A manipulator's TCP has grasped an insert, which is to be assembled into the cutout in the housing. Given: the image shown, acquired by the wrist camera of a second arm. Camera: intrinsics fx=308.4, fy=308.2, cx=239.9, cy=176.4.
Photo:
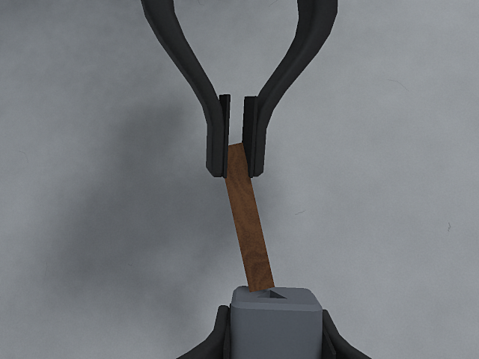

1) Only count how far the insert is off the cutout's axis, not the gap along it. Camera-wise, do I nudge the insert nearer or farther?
nearer

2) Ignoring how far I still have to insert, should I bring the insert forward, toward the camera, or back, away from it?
I should bring it forward.

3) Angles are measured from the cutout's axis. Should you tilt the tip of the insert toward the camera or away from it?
toward

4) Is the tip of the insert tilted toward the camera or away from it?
away

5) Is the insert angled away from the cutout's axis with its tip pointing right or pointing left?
Right

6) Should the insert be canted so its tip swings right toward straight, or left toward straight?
Left

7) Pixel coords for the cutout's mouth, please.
(271, 295)

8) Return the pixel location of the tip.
(261, 287)

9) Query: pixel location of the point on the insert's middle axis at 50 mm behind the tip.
(233, 158)

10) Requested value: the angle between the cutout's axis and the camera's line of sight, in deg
73 deg

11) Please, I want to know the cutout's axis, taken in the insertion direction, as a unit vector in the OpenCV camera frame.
[-0.03, 1.00, -0.06]

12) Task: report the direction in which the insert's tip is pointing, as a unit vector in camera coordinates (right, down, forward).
[0.22, 0.98, -0.04]

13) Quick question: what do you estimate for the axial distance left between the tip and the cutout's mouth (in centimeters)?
0.1 cm

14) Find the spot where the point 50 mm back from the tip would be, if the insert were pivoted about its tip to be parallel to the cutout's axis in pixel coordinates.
(264, 155)

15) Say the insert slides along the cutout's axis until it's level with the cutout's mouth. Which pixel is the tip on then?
(261, 291)

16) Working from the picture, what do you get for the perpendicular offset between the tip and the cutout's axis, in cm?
0.5 cm
